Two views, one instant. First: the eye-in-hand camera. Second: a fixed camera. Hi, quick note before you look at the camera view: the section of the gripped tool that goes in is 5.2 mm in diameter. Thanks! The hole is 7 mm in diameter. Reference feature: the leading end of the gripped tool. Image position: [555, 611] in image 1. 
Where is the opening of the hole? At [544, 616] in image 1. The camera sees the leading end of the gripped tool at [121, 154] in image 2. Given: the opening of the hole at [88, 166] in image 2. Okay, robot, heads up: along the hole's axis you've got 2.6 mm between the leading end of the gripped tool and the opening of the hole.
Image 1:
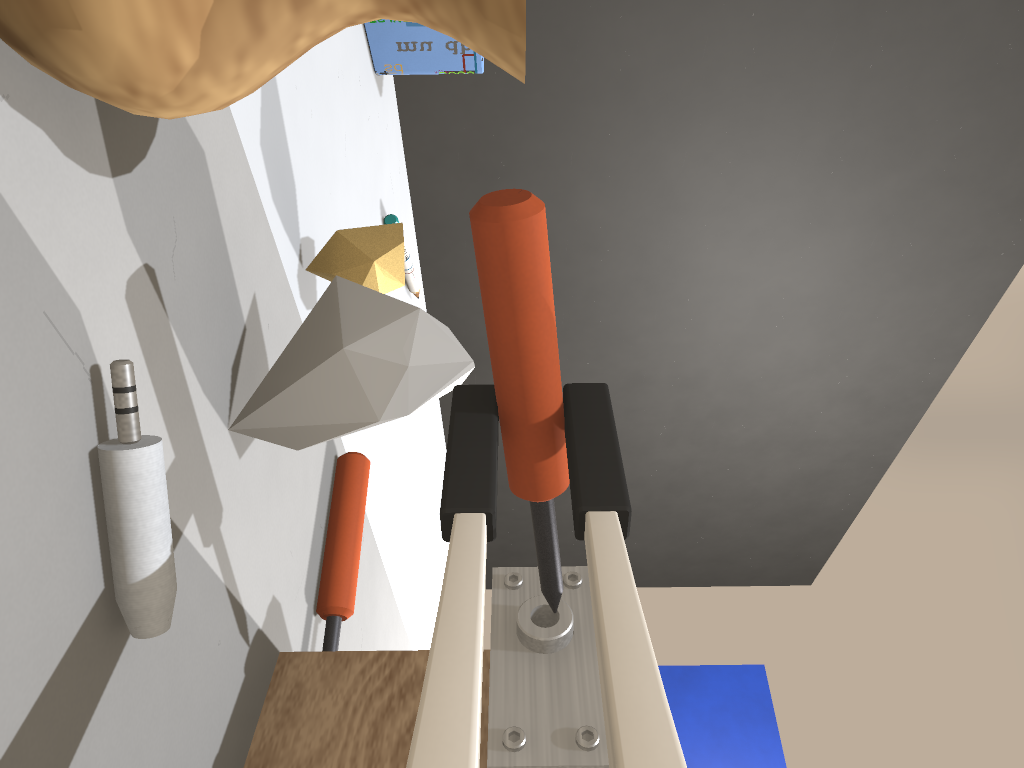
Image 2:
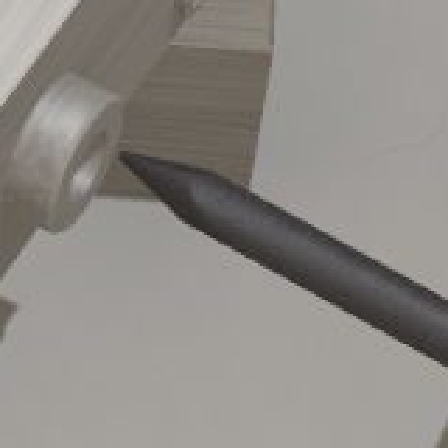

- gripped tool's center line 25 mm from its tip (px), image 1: [545, 532]
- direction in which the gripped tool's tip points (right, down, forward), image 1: [0.11, 0.85, 0.52]
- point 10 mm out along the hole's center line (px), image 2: [186, 214]
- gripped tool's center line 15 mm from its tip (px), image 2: [268, 235]
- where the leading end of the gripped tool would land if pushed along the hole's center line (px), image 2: [95, 142]
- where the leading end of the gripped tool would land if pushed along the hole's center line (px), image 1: [554, 619]

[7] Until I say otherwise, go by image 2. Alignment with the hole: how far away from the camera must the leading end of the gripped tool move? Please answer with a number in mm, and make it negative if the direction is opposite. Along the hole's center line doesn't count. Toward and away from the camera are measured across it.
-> +1

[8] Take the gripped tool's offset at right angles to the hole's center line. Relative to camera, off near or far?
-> Near

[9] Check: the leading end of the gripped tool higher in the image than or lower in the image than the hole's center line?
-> higher

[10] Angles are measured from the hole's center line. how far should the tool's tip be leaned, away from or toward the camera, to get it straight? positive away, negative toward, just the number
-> +5°

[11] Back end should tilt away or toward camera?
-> toward

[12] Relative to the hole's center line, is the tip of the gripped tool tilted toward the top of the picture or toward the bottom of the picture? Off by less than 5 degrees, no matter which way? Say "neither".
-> neither

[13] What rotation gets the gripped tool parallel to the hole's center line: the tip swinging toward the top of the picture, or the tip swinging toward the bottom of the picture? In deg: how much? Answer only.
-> 3 degrees down
